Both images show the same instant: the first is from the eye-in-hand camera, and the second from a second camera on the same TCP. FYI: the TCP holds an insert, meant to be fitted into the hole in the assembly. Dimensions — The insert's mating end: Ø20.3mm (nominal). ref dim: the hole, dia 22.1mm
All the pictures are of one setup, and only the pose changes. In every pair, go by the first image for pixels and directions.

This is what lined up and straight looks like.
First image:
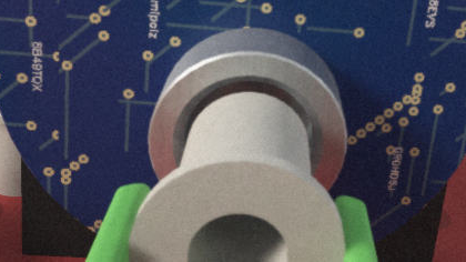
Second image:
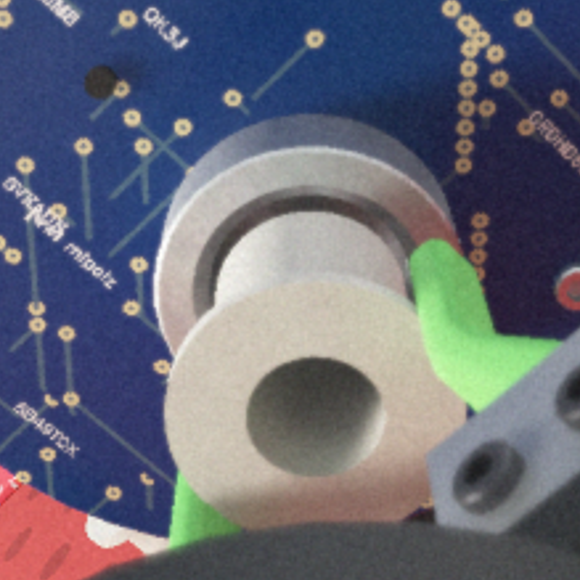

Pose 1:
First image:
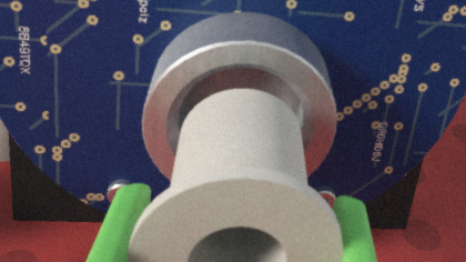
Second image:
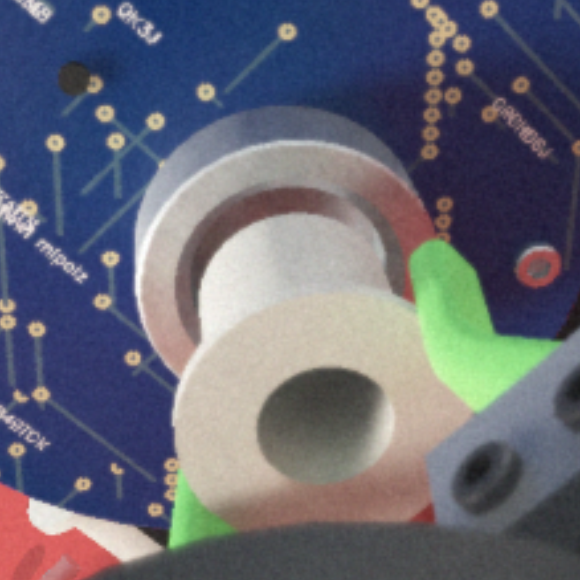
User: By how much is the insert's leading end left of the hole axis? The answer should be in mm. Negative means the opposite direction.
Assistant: 0.0
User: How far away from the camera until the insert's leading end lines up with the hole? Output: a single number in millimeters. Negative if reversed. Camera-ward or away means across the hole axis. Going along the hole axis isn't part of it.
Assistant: 0.3
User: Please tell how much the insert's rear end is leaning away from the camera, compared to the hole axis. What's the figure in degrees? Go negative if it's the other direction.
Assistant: 0
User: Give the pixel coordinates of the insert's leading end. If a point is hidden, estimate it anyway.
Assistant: x=241, y=140
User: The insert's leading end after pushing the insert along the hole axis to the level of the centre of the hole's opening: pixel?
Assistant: x=241, y=126
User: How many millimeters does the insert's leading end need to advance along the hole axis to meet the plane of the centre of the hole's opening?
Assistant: 3.7 mm

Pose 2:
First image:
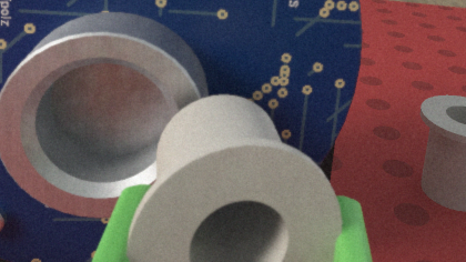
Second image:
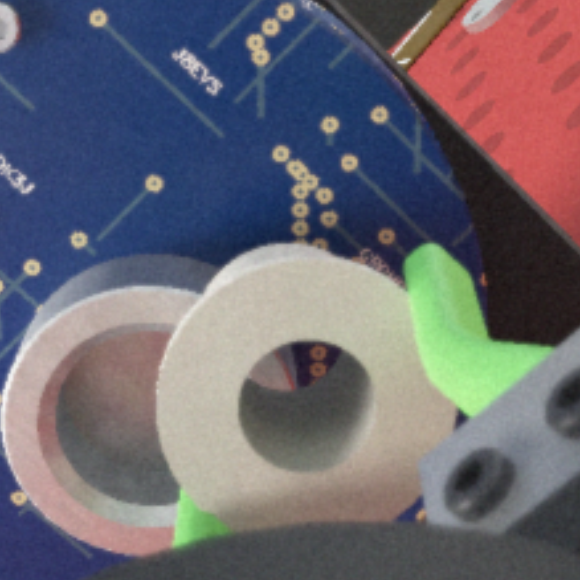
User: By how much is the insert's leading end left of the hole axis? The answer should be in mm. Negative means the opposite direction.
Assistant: -19.5
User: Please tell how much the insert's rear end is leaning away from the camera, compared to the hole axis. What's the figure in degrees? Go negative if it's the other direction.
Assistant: -4
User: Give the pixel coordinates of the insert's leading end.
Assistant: x=218, y=151
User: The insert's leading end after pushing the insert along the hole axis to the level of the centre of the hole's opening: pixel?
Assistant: x=219, y=144
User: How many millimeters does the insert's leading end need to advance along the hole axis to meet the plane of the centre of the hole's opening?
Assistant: 2.5 mm

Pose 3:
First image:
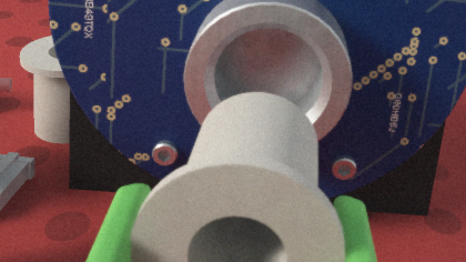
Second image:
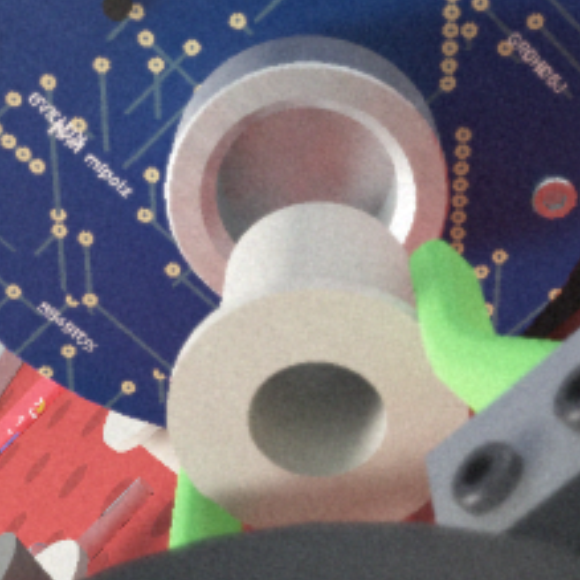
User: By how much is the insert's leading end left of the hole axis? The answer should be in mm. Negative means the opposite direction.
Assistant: 0.6
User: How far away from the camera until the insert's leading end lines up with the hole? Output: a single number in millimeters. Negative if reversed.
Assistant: -2.5
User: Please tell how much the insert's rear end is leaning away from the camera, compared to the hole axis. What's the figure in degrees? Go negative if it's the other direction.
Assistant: 1
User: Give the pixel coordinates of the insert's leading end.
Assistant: x=258, y=146
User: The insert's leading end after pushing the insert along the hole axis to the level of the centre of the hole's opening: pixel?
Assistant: x=264, y=93
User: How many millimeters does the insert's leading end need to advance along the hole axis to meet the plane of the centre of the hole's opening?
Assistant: 18.6 mm

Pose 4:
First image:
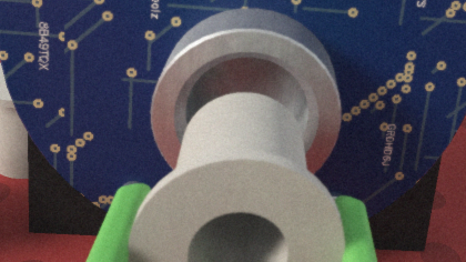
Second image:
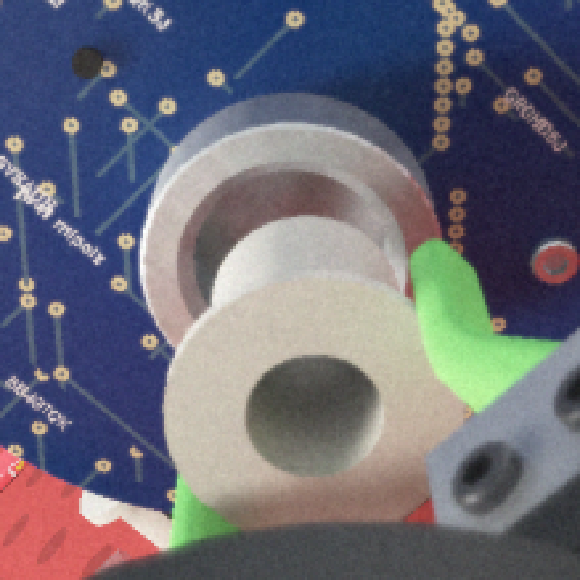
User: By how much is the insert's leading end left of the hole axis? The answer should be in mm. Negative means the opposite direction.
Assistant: 0.1
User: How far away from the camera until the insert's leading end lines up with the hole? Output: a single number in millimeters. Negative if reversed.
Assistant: -2.2
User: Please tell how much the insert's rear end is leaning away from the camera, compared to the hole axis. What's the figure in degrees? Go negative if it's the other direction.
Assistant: -1
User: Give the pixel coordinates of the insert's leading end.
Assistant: x=243, y=147
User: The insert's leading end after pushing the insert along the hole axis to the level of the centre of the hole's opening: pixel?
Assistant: x=245, y=130
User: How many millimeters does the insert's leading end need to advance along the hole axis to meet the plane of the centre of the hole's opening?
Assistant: 5.5 mm
